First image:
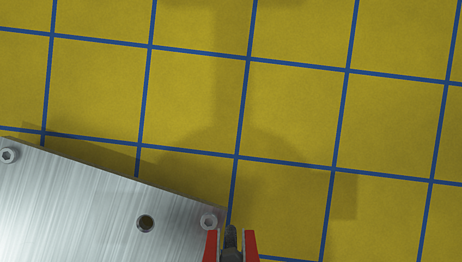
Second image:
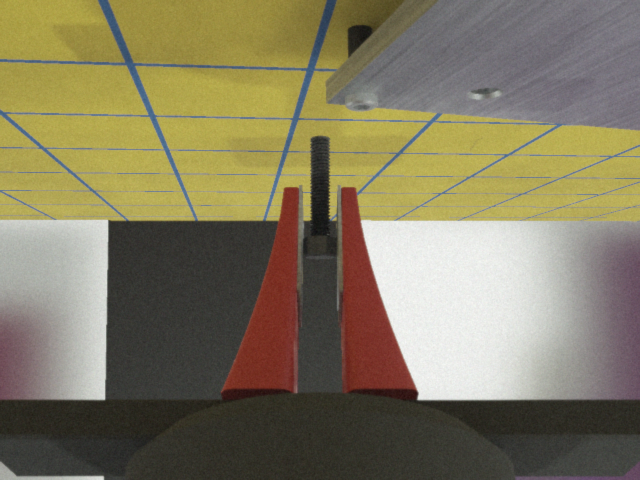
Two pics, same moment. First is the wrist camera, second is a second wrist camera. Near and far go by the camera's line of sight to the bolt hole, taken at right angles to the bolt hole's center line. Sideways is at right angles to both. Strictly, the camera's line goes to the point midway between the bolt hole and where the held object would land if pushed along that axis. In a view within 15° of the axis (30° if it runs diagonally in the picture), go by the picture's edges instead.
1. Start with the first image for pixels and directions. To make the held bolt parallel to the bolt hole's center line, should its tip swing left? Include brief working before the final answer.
Tip at (230, 229)
20 mm back along its center line: (230, 258)
If it were straight, that would be at (229, 256)
The difference has a component of 2.0 px right
At about 3.53 px/mm, that's 2.0 / 3.53 = 0.6 mm
Its tail end leans asin(0.6 / 20) = 2° that way, so its tip points left
=> no
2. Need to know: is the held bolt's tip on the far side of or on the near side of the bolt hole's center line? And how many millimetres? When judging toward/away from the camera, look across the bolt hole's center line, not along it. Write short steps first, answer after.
The first image: tip at (230, 229), bolt hole at (145, 223)
The second image: tip at (320, 138), bolt hole at (484, 93)
Let g be the gap along the axis, d the offset away from the first image's camera, and s the offset to the right in the first image
s ≈ 29.2 mm
In the first image it looks -15.9 mm out along the axis: 0.42 g + 0.87 d - 0.25 s = -15.9
In the second image it looks 5.7 mm out along the axis: 0.95 g - 0.24 d - 0.18 s = 5.7
Solving: g = 8.1 mm, d = -13.8 mm
=> near side, 13.8 mm
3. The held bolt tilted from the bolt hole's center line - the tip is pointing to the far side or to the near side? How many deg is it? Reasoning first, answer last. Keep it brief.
If it were straight, the held bolt would be seen about 21° from end-on
It's seen about 23° from end-on
Its tail end leans 23 - 21 = 2° to the far side, so its tip points to the near side
=> near side, 2°
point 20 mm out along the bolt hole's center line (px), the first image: (126, 246)
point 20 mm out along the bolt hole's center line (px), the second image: (489, 194)
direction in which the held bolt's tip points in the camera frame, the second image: [0.00, -0.99, 0.14]
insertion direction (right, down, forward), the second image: [-0.01, -0.99, 0.10]
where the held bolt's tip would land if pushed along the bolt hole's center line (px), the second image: (319, 97)
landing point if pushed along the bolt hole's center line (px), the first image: (231, 221)
